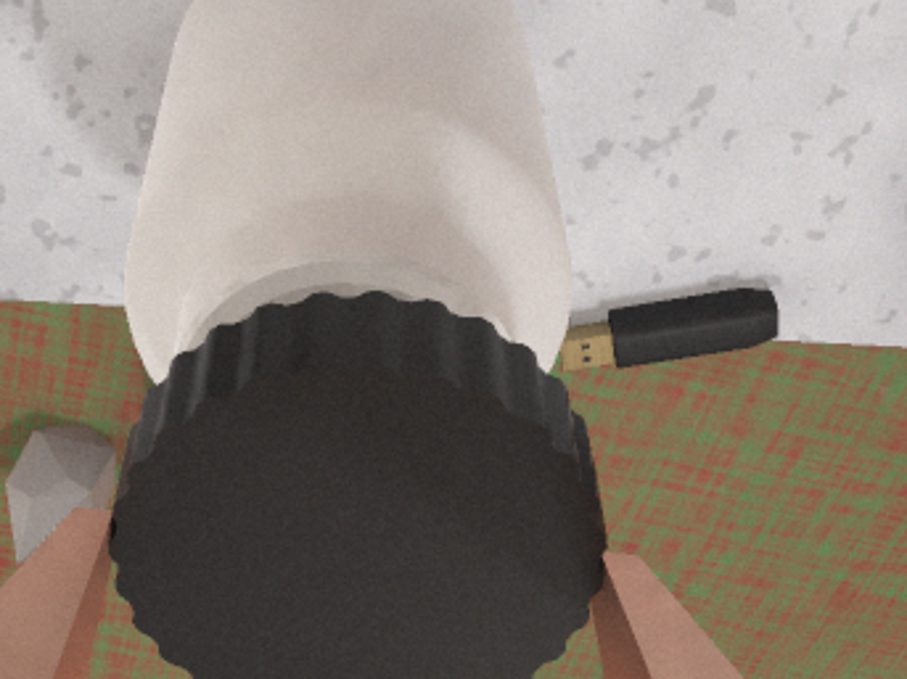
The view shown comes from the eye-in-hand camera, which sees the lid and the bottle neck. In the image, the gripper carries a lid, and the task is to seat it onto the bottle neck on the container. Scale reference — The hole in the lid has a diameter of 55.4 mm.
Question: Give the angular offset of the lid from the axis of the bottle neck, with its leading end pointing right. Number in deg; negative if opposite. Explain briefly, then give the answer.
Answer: Leading end at (358, 488)
10 mm back along its center line: (356, 541)
If it were straight, that would be at (357, 541)
The difference has a component of 1.2 px left
At about 8.17 px/mm, that's 1.2 / 8.17 = 0.1 mm
Its back end leans asin(0.1 / 10) = 1° that way, so its leading end points right
Answer: 1

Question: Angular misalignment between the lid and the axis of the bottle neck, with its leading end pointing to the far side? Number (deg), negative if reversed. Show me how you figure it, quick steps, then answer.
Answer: If it were straight, the lid would be seen about 41° from end-on
It's seen about 40° from end-on
Its back end leans 41 - 40 = 1° to the near side, so its leading end points to the far side
Answer: 1

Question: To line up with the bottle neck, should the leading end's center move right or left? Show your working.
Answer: Leading end at (358, 488), bottle neck at (345, 405)
Gap along the axis ≈ 35.7 mm
Pushed straight on, it lands at (358, 328)
Its miss has a component of 12.4 px right
Scale that way ≈ 6.71 px/mm
Offset = 12.4 / 6.71 = 1.8 mm
Answer: left

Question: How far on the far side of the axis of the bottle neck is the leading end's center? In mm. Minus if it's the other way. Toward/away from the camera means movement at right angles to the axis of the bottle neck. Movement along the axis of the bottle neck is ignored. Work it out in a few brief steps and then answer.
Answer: Leading end at (358, 488), bottle neck at (345, 405)
Gap along the axis ≈ 35.7 mm
Pushed straight on, it lands at (358, 328)
Its miss has a component of 77.2 px to the near side
Scale that way ≈ 5.42 px/mm
Offset = 77.2 / 5.42 = 14.2 mm
Answer: -14.2
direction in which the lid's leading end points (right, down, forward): [0.04, -0.64, 0.77]
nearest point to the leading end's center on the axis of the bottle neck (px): (343, 568)
